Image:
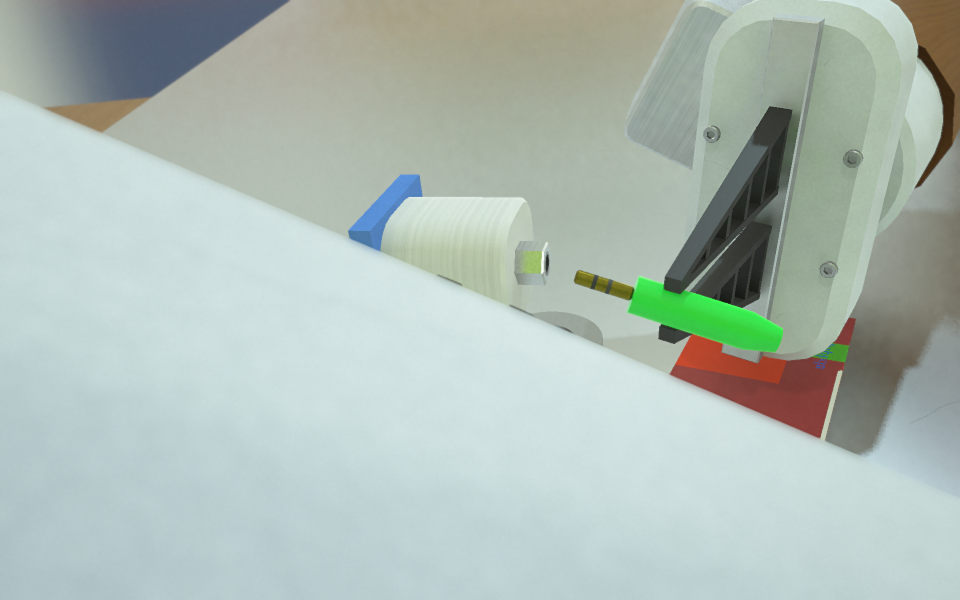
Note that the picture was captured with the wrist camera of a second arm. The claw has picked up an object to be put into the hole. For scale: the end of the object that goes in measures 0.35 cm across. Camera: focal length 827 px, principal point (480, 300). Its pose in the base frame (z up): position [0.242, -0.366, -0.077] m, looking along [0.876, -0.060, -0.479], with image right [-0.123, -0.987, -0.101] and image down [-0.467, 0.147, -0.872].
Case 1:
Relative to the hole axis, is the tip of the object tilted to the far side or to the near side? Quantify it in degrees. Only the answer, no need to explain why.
9° to the near side

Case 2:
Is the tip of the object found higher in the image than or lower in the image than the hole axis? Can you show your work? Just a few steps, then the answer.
Tip at (575, 276), hole at (547, 263)
Gap along the axis ≈ 6.8 mm
Pushed straight in, it lands at (546, 275)
Its miss has a component of 11.6 px toward the bottom of the picture
Scale that way ≈ 4.23 px/mm
Offset = 11.6 / 4.23 = 2.7 mm
Final answer: lower

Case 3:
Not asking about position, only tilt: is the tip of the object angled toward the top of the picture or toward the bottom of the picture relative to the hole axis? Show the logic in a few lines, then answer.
Tip at (575, 276)
30 mm back along its center line: (699, 315)
If it were straight, that would be at (707, 280)
The difference has a component of 36.1 px toward the bottom of the picture
At about 4.4 px/mm, that's 36.1 / 4.4 = 8.2 mm
Its tail end leans asin(8.2 / 30) = 16° that way, so its tip points toward the top of the picture
Final answer: up

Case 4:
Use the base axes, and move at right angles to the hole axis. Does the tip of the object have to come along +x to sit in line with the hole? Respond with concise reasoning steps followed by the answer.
Move toward the bottom of the picture ≈ -2.7 mm, along [-0.43, 0.17, -0.89]
Move to the far side ≈ 0.4 mm, along [0.82, -0.33, -0.46]
x: -2.7 × -0.43 + 0.4 × 0.82 = 1.5 mm
Final answer: yes

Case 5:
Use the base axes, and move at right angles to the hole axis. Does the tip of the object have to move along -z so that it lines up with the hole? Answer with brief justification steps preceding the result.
Move toward the bottom of the picture ≈ -2.7 mm, along [-0.43, 0.17, -0.89]
Move to the far side ≈ 0.4 mm, along [0.82, -0.33, -0.46]
z: -2.7 × -0.89 + 0.4 × -0.46 = 2.2 mm
Final answer: no

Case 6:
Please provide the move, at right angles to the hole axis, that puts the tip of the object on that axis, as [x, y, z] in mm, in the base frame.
[1.5, -0.6, 2.2]

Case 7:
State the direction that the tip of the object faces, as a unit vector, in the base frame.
[0.35, 0.88, 0.31]

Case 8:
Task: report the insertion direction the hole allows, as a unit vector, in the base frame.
[0.38, 0.93, 0.00]
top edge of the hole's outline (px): (547, 254)
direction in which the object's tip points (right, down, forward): [-0.95, -0.31, 0.10]
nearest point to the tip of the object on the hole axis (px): (575, 264)
